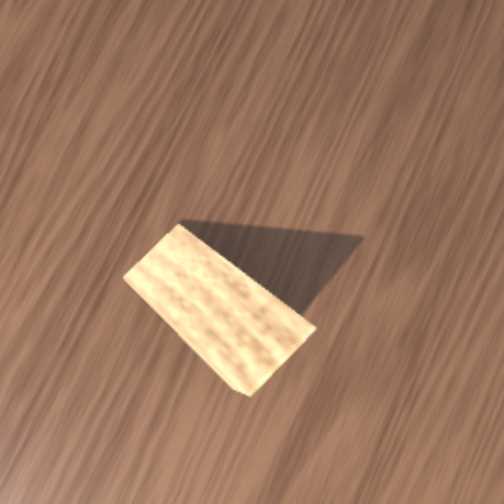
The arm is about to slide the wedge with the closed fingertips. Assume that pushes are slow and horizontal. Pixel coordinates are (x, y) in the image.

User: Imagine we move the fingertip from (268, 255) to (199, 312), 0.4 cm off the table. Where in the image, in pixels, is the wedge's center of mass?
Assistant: (225, 319)

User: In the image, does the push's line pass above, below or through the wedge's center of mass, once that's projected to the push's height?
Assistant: Above it

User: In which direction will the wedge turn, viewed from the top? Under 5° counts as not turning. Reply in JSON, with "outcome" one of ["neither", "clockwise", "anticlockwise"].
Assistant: {"outcome": "anticlockwise"}
